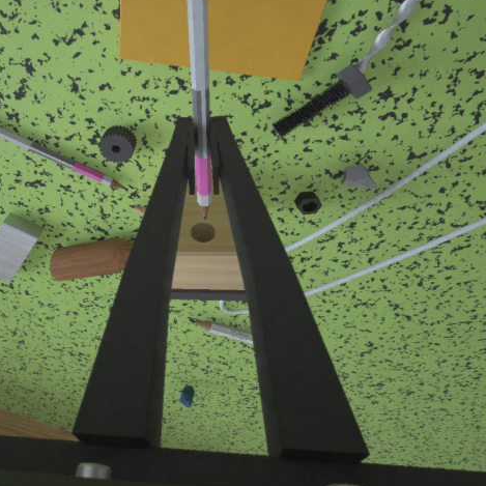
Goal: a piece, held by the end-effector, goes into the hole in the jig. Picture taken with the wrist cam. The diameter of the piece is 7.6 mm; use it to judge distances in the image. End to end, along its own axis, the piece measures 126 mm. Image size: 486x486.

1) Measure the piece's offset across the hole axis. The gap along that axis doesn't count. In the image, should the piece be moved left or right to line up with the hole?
Left
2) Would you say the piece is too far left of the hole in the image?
No
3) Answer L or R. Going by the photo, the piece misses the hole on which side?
R
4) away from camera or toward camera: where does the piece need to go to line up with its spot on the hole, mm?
away from camera, 5.2 mm
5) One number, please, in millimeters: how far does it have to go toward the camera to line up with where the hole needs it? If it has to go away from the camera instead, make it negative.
-5.2 mm
